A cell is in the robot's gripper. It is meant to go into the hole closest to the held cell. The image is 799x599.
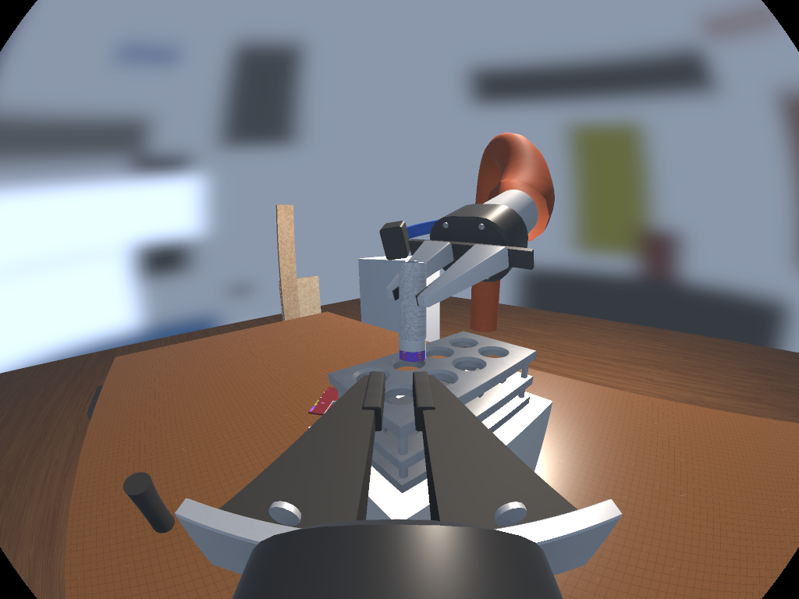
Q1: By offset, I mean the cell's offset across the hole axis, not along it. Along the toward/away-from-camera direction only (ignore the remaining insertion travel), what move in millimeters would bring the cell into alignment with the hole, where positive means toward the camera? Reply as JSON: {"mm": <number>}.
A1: {"mm": 5}

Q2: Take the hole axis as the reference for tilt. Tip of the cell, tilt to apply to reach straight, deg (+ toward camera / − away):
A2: -8°

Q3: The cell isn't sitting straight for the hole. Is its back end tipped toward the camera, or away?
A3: Away

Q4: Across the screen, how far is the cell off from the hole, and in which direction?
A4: 3 mm to the right

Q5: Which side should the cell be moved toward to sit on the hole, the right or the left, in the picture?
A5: left
